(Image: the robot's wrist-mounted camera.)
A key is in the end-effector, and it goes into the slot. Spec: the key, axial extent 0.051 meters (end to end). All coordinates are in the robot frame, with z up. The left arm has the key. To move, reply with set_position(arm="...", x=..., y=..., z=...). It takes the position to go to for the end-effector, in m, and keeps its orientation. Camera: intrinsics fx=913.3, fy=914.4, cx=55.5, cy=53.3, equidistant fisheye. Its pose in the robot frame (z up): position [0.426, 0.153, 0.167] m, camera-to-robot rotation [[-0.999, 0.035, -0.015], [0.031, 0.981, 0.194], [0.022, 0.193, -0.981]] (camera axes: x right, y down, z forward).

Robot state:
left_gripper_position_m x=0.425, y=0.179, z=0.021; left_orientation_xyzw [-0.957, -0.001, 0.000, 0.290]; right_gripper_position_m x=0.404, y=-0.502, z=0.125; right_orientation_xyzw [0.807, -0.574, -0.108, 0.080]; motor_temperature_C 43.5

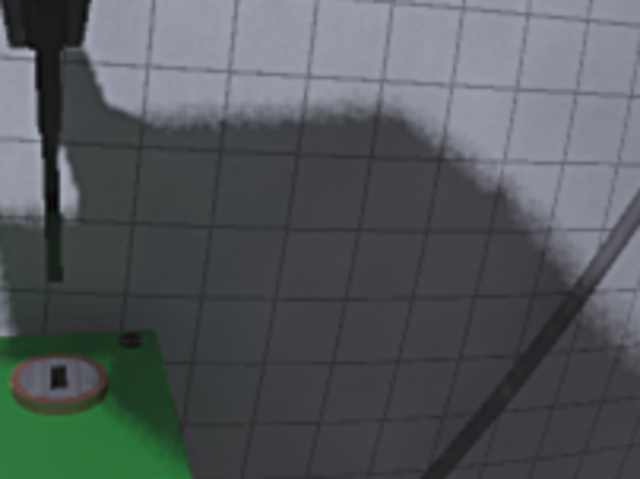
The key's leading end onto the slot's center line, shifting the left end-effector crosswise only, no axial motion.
set_position(arm="left", x=0.425, y=0.179, z=0.021)
